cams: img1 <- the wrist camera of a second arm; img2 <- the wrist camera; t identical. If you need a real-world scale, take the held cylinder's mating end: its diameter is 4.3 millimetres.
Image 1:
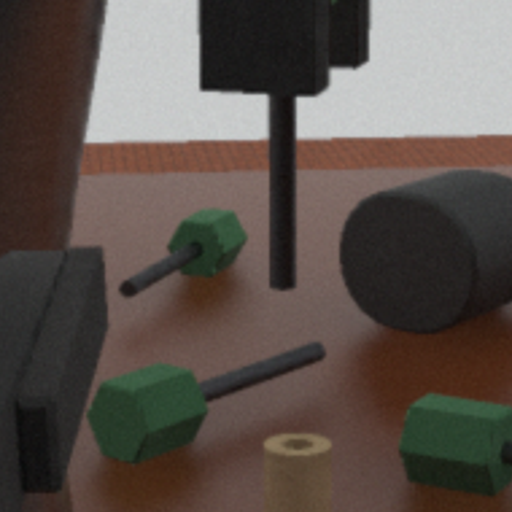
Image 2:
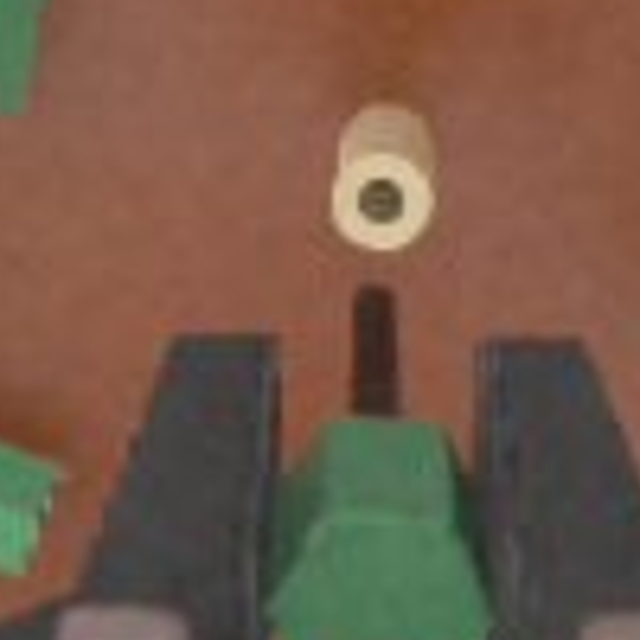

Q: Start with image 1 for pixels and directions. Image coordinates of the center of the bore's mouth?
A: (297, 444)
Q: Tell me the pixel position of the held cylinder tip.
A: (282, 286)
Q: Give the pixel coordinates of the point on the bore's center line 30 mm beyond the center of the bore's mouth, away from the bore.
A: (297, 256)
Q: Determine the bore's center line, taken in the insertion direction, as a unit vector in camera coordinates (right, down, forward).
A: [0.00, 0.99, 0.17]
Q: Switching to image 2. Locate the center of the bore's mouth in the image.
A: (381, 201)
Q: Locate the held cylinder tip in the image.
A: (373, 304)
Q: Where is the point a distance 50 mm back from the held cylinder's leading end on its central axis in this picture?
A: (377, 540)
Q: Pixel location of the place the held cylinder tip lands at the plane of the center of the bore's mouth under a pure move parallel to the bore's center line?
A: (381, 223)
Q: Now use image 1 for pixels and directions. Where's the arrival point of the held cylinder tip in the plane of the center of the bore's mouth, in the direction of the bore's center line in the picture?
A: (282, 442)
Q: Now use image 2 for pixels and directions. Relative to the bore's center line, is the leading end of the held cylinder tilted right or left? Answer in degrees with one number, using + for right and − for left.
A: -2
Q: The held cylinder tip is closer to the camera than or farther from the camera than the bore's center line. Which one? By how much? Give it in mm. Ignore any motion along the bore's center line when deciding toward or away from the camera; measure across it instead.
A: Farther, 2.4 mm
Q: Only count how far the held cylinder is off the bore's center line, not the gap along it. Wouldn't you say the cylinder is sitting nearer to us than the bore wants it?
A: No
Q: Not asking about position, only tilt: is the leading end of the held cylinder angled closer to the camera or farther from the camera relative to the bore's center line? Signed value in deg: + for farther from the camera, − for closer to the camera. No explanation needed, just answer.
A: 1
